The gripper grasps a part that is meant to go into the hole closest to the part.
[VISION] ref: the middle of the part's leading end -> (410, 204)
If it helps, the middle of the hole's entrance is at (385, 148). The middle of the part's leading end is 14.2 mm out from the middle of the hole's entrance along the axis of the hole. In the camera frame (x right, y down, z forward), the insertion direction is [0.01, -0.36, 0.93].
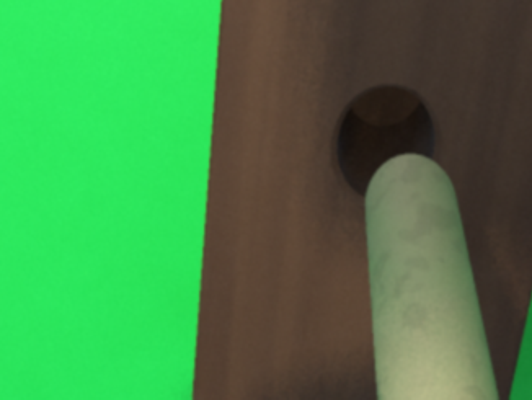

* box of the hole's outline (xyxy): [336, 89, 435, 204]
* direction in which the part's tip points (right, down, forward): [-0.05, -0.41, 0.91]
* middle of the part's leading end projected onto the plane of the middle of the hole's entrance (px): (407, 146)
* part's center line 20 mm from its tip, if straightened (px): (415, 312)

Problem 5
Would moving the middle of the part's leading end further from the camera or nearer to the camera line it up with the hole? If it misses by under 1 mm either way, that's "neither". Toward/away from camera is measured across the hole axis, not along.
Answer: neither

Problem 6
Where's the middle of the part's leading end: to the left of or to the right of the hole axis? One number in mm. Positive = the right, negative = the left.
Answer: 3

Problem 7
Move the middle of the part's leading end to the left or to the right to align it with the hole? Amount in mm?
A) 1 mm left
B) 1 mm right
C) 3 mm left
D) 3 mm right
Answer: C

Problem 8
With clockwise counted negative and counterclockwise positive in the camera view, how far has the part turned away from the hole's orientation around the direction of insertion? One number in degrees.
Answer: +12°

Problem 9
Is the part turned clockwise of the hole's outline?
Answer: No.

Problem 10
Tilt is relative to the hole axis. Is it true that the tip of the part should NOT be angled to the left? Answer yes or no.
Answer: yes

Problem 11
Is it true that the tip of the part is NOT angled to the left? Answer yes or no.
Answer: no

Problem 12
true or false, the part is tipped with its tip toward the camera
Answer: true

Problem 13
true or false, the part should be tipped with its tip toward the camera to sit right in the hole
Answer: false
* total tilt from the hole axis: 4 degrees
